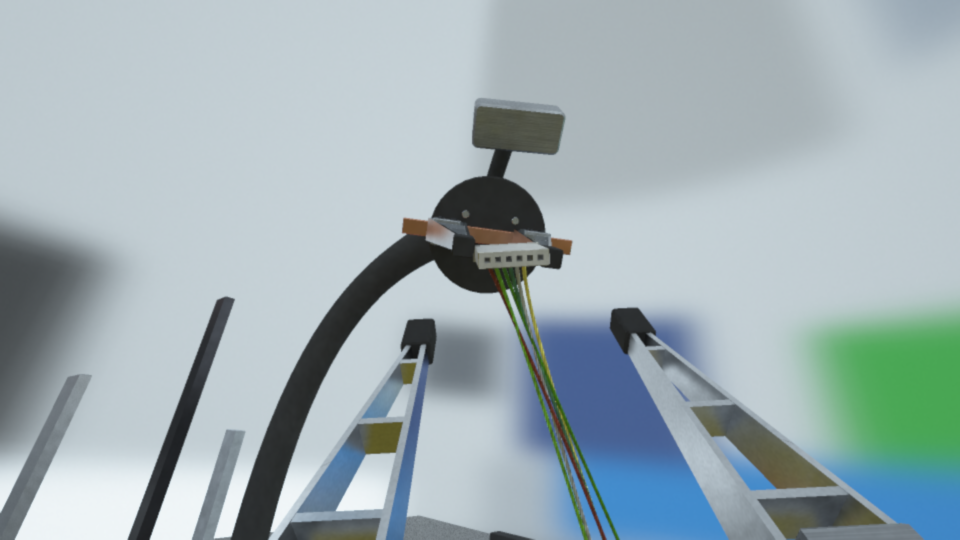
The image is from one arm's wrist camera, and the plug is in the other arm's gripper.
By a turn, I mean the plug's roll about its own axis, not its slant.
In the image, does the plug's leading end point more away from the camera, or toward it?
toward

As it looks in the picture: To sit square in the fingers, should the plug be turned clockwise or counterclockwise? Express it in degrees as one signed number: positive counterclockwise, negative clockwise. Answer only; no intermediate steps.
-11

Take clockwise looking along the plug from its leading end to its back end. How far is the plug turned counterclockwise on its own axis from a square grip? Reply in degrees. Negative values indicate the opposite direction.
11
